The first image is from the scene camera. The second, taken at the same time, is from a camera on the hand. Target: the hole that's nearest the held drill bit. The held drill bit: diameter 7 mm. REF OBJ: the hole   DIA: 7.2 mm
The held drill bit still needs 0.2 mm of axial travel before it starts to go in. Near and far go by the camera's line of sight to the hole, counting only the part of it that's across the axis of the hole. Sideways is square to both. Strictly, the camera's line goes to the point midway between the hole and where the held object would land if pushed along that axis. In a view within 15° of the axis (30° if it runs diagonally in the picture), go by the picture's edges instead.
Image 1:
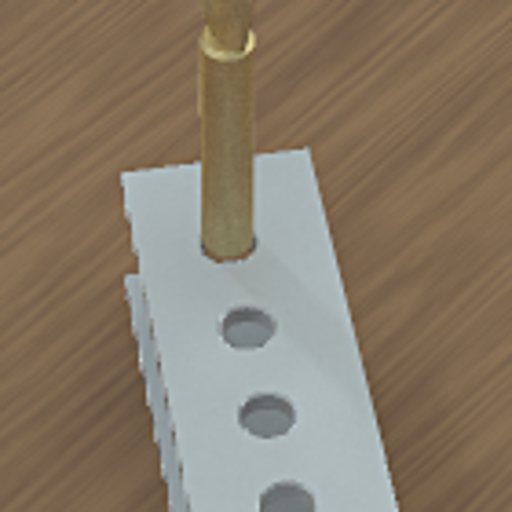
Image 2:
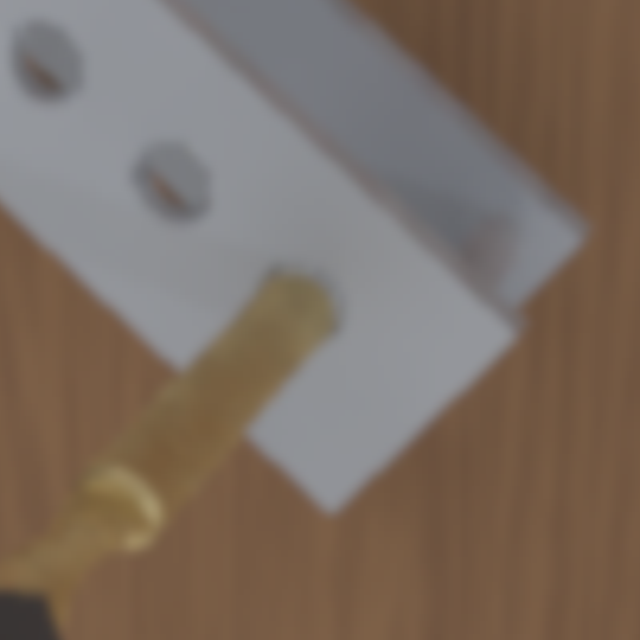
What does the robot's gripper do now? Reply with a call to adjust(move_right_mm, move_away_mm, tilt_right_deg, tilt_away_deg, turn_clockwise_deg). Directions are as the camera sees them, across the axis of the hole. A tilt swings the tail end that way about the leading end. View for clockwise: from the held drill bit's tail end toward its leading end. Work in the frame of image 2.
adjust(-0.1, 0.0, 0, 0, 0)
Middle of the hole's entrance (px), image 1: (228, 241)
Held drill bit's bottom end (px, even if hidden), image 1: (227, 240)
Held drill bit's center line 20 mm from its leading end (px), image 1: (227, 135)
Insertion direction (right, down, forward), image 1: [0.02, 0.53, 0.85]
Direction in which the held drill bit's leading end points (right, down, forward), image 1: [0.02, 0.53, 0.85]
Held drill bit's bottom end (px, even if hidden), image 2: (300, 306)
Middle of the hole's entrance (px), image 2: (300, 304)
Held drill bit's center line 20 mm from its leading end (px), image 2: (207, 408)
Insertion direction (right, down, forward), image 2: [0.43, -0.36, 0.83]
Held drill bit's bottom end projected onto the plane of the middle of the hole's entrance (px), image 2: (301, 305)
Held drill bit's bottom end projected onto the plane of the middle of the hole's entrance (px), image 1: (227, 241)
